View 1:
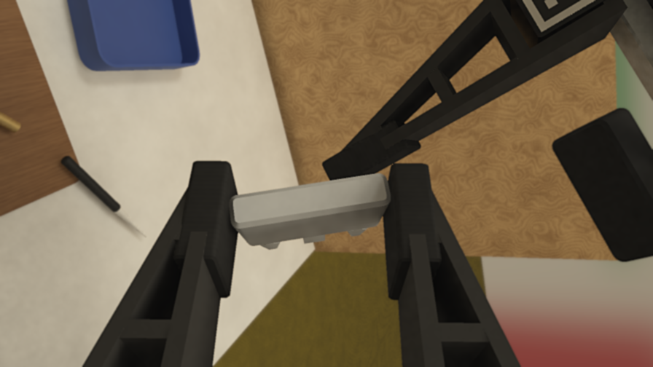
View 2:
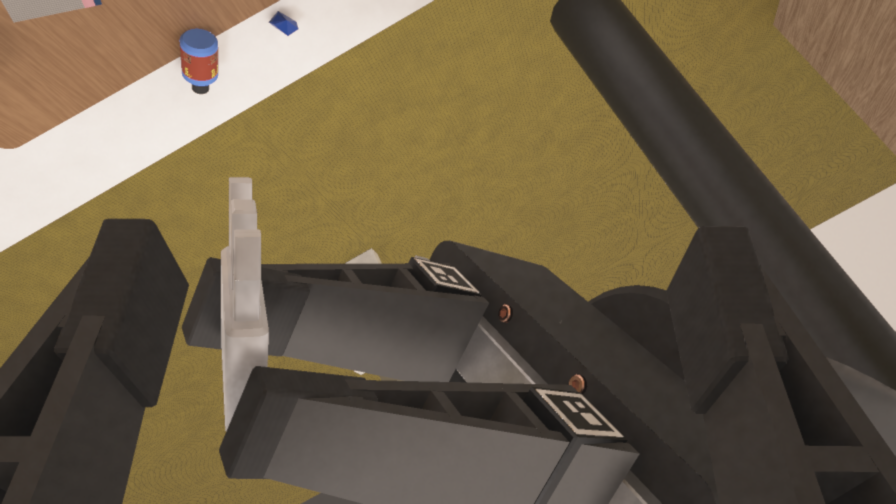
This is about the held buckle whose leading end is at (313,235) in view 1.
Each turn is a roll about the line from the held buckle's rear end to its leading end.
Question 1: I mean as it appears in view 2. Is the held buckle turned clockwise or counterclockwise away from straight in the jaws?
Clockwise

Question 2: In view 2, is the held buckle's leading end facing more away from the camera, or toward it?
Toward

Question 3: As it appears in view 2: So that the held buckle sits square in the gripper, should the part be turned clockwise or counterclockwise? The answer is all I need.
Counterclockwise
